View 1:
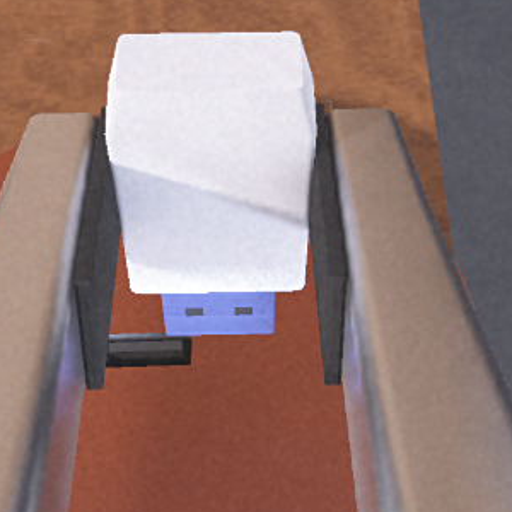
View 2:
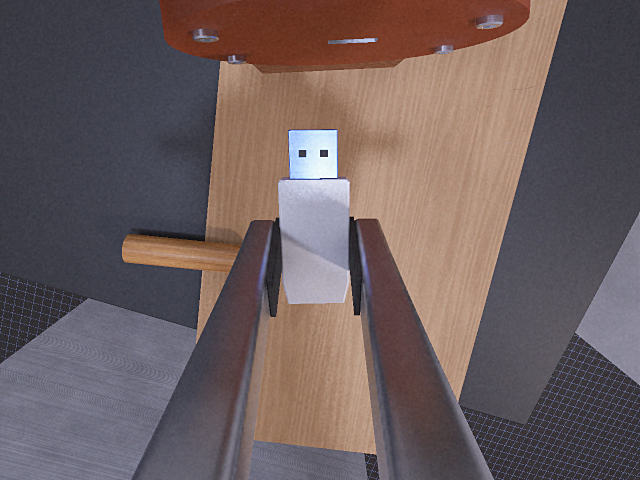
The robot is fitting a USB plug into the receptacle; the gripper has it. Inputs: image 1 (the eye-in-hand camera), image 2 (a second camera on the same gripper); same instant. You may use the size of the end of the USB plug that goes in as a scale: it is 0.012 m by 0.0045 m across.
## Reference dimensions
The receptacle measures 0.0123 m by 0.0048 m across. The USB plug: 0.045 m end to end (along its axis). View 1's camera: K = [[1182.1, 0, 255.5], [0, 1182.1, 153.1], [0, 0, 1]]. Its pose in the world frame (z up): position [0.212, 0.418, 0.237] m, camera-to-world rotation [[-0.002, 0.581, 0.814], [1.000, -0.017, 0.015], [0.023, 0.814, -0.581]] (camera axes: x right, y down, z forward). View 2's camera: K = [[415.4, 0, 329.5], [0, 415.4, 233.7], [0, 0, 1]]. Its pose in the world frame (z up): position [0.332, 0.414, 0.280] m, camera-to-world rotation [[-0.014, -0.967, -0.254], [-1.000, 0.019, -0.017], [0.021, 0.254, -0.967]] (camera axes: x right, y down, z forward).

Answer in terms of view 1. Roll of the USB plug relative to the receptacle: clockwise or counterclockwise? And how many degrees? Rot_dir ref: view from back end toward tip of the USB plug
0°

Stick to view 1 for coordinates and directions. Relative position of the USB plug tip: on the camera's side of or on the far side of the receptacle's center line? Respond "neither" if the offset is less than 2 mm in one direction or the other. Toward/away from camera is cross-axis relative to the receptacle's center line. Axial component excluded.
camera's side

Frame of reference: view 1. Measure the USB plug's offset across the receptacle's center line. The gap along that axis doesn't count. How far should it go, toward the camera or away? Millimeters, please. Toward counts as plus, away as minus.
-8.4 mm

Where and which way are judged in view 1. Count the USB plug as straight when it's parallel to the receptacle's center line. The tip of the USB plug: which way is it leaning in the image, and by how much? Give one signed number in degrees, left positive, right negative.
2°

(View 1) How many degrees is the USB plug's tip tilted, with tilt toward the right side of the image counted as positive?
-2°

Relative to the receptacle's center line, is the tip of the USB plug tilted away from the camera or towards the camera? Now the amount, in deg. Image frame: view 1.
1° away

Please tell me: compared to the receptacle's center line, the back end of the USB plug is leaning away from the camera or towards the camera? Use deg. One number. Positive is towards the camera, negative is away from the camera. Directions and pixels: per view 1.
1
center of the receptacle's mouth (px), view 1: [144, 349]
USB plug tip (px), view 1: [219, 317]
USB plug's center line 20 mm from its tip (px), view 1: [216, 223]
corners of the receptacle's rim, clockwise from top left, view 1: [98, 334], [191, 331], [191, 364], [96, 368]
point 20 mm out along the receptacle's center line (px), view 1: [125, 273]
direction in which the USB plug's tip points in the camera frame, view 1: [-0.01, 0.58, 0.82]
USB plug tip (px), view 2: [312, 129]
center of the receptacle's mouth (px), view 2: [352, 41]
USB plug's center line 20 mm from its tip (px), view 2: [314, 209]
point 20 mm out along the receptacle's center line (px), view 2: [355, 124]
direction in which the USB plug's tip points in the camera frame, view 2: [-0.01, -0.97, -0.25]
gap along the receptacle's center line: 20.7 mm
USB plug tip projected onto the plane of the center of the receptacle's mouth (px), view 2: [307, 37]
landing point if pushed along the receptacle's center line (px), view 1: [229, 393]

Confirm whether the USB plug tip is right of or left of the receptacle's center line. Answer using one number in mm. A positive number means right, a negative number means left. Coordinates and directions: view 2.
-10.7

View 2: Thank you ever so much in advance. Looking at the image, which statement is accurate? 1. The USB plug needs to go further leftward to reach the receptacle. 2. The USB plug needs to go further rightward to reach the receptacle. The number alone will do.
2
